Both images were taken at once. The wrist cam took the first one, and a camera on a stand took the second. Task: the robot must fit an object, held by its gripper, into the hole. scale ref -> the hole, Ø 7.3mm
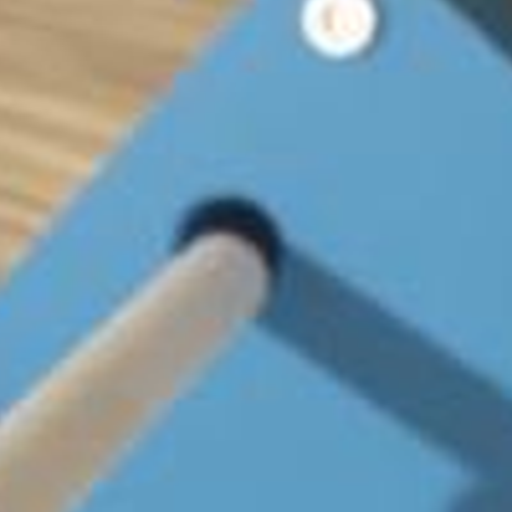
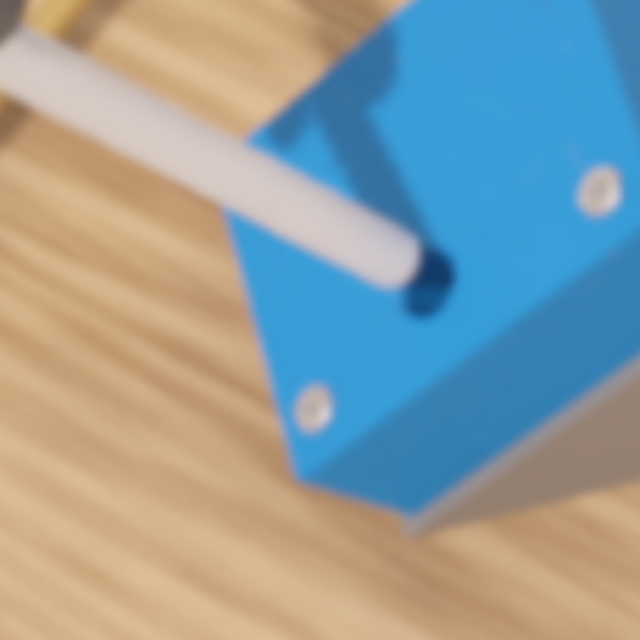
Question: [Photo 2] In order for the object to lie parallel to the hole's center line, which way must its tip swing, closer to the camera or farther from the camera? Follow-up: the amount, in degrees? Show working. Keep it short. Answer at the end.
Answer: If it were straight, the object would be seen about 47° from end-on
It's seen about 45° from end-on
Its tail end leans 47 - 45 = 2° closer to the camera, so its tip points farther from the camera
So: closer, 2°
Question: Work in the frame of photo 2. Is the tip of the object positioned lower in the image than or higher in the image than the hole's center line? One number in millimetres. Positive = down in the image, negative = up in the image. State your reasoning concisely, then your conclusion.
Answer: Tip at [395, 259], hole at [425, 282]
Gap along the axis ≈ 4.4 mm
Pushed straight in, it lands at [424, 271]
Its miss has a component of 10.0 px up in the image
Scale that way ≈ 9.85 px/mm
Offset = 10.0 / 9.85 = 1.0 mm
So: -1.0
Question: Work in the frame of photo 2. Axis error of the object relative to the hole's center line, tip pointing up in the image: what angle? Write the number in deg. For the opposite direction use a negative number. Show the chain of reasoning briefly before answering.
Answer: Tip at [395, 259]
50 mm back along its center line: [36, 69]
If it were straight, that would be at [9, 104]
The difference has a component of 42.4 px up in the image
At about 11.42 px/mm, that's 42.4 / 11.42 = 3.7 mm
Its tail end leans asin(3.7 / 50) = 4° that way, so its tip points down in the image
So: -4
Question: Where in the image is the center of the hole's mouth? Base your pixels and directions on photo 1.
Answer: [229, 251]
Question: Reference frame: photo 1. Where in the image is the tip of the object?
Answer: [223, 279]
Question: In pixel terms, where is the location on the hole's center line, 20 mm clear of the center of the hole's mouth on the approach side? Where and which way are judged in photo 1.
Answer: [151, 312]
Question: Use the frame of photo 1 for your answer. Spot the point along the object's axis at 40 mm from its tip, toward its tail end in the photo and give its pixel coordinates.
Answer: [17, 483]
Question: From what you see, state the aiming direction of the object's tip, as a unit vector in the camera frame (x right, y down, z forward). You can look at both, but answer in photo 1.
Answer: [0.20, -0.34, 0.92]
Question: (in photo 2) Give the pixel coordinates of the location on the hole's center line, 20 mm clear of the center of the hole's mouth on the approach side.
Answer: [286, 227]
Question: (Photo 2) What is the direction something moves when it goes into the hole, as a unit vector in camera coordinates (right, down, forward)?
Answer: [0.66, 0.22, 0.72]
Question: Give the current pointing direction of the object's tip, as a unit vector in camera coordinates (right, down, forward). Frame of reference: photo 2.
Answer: [0.61, 0.28, 0.74]
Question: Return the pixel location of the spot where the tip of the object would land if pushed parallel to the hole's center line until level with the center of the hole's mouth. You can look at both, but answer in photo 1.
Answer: [238, 266]
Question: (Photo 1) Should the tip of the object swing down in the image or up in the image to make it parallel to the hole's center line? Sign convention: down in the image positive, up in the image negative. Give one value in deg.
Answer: +4
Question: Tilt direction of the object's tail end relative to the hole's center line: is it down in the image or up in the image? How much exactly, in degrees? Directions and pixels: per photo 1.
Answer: down, 4°
